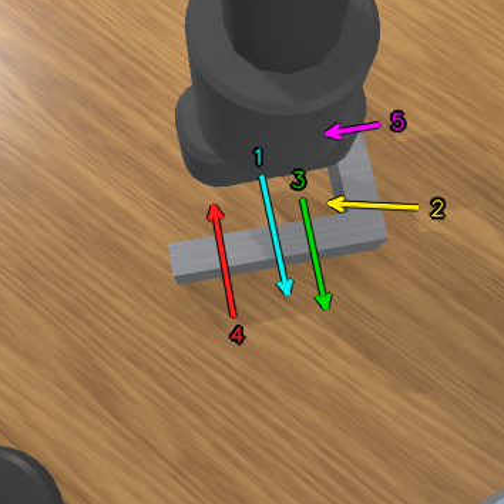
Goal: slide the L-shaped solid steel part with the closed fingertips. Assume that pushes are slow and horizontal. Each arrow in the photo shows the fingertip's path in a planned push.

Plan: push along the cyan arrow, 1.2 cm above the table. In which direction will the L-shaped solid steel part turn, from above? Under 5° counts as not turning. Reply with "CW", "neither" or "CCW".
CCW
